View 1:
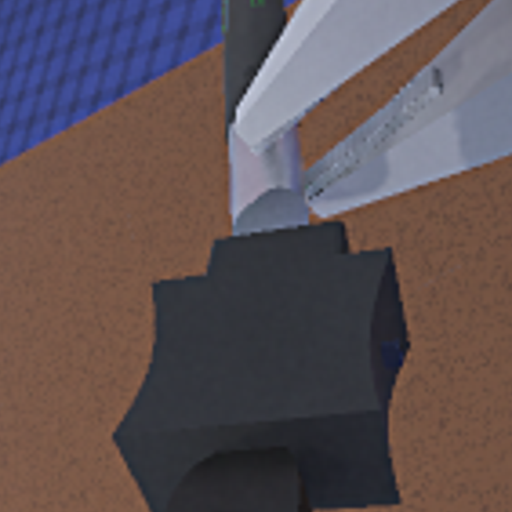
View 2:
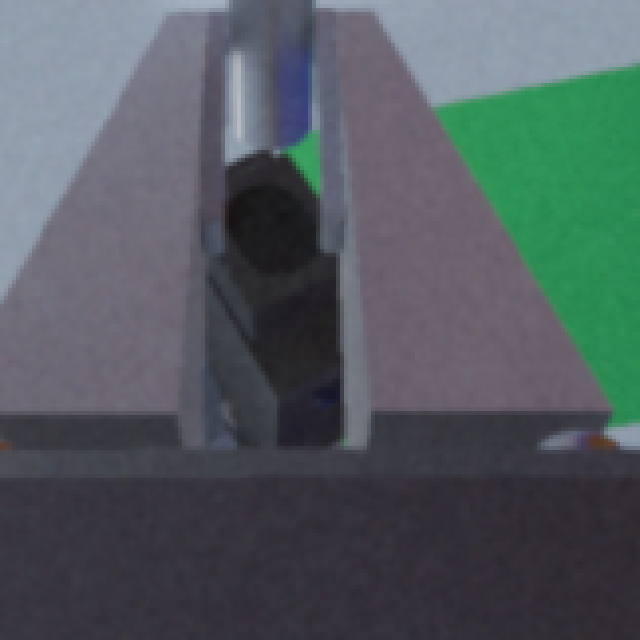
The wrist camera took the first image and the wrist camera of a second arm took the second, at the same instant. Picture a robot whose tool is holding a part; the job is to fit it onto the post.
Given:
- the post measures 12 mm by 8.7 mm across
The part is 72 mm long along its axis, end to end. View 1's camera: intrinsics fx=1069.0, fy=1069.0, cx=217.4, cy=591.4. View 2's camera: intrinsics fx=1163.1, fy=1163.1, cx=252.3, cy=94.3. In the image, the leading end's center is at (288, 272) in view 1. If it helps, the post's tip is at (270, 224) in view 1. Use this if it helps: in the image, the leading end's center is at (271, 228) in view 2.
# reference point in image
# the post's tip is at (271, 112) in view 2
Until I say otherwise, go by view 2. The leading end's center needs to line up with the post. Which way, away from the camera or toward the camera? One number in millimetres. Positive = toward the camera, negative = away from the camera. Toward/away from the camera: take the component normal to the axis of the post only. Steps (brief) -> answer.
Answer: View 2: leading end at (271, 228), post at (271, 112)
View 1: leading end at (288, 272), post at (270, 224)
Let g be the gap along the axis, d the offset away from view 2's camera, and s the offset to the right in view 2
s ≈ -0.2 mm
In view 2 it looks 13.4 mm out along the axis: 0.74 g - 0.67 d = 13.4
In view 1 it looks 6.3 mm out along the axis: 0.49 g + 0.54 d + 0.69 s = 6.3
Solving: g = 15.9 mm, d = -2.5 mm
Final answer: -2.5
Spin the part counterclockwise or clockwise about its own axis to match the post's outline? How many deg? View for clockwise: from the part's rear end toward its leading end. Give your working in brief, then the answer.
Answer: Across its leading end, its midline runs from (216, 254) to (324, 202)
Matched to the post, that would run from (209, 228) to (333, 227)
So it's rolled about 29° clockwise
Final answer: counterclockwise, 29°
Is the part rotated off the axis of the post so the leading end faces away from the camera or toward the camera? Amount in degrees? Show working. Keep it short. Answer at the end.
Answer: Leading end at (271, 228)
50 mm back along its center line: (273, 397)
If it were straight, that would be at (273, 462)
The difference has a component of 61.1 px away from the camera
At about 5.95 px/mm, that's 61.1 / 5.95 = 10.3 mm
Its rear end leans asin(10.3 / 50) = 12° that way, so its leading end points toward the camera
Final answer: toward, 12°
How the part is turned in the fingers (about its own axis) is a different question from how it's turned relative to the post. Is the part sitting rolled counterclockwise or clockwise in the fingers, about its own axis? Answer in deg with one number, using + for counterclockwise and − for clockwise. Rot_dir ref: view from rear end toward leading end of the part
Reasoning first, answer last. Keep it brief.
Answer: Across its leading end, its midline runs from (216, 254) to (324, 202)
Square in the fingers, that would run from (226, 266) to (313, 190)
So it's rolled about 16° counterclockwise
Final answer: 16
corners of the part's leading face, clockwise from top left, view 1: (210, 238), (343, 217), (363, 305), (239, 321)
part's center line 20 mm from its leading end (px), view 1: (272, 380)
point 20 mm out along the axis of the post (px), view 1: (277, 302)
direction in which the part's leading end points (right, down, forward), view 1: [0.14, -0.83, 0.55]
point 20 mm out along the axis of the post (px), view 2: (272, 236)
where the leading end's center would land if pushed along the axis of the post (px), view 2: (270, 128)
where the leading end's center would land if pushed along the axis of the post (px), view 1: (282, 212)
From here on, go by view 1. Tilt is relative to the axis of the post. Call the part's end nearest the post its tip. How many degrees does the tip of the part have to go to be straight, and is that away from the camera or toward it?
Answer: 7°, away from the camera
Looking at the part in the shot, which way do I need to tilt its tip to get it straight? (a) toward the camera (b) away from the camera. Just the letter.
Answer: b
